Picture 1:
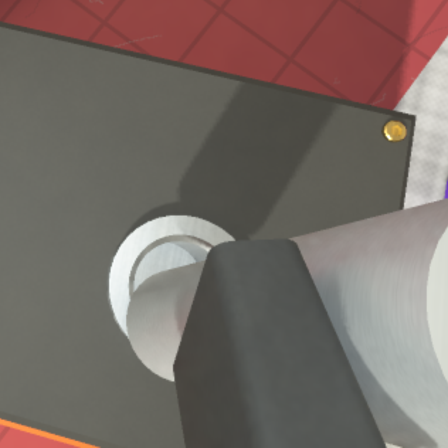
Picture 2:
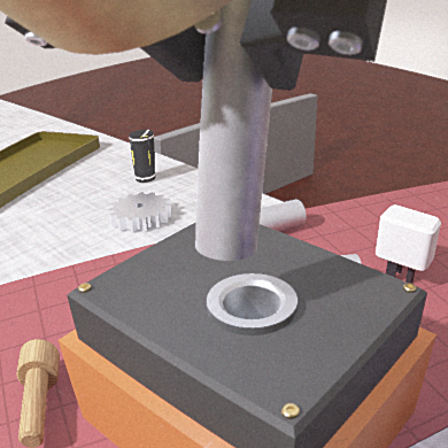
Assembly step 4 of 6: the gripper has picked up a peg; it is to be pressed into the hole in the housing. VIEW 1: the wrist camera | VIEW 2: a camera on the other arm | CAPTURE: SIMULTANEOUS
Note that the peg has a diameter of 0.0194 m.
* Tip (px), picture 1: (180, 324)
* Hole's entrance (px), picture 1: (183, 289)
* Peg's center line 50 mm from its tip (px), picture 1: (316, 327)
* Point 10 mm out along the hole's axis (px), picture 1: (197, 292)
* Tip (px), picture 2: (226, 246)
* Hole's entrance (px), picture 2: (252, 298)
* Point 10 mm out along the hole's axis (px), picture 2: (251, 274)
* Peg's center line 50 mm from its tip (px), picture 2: (237, 86)
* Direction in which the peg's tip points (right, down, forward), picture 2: [-0.10, 0.84, 0.53]
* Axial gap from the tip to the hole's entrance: 21.6 mm
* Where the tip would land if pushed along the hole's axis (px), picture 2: (228, 301)
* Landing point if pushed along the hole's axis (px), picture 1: (152, 312)

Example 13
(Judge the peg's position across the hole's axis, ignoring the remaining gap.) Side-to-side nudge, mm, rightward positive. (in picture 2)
8.0 mm

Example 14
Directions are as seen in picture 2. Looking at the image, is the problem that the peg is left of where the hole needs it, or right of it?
It's left of it.

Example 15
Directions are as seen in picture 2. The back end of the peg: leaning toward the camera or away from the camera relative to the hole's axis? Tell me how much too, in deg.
Away, 5 deg

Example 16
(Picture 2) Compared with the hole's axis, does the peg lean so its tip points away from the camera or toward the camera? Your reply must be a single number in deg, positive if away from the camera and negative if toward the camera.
-5

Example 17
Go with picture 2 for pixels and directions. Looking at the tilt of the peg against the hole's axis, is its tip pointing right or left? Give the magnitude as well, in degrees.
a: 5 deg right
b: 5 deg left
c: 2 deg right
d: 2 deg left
b

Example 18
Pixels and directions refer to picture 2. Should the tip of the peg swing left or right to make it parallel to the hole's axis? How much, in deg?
Right, 5 deg

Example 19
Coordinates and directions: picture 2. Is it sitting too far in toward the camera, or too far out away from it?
Too far in toward the camera

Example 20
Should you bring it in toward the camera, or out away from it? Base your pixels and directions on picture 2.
Out away from it

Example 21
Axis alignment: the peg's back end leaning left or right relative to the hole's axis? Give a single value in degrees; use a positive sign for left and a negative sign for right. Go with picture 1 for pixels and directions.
-2

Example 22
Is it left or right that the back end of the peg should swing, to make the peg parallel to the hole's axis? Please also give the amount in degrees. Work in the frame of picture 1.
Left, 2 deg
